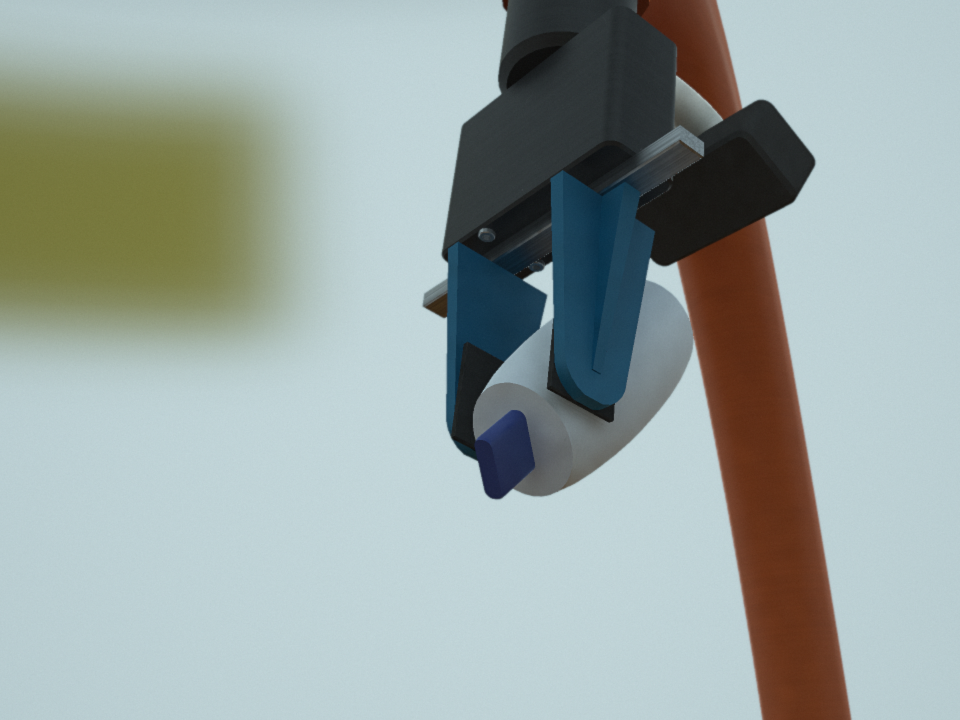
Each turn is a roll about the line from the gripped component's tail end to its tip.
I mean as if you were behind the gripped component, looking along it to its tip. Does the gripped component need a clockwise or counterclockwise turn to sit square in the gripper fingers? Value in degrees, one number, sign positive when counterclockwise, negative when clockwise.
-27.5
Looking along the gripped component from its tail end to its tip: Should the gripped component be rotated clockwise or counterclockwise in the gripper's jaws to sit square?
Clockwise
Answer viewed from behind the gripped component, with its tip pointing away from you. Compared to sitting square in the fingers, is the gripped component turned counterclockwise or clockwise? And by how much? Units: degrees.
Counterclockwise, 27.5°
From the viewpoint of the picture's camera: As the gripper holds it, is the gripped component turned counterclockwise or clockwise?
Clockwise
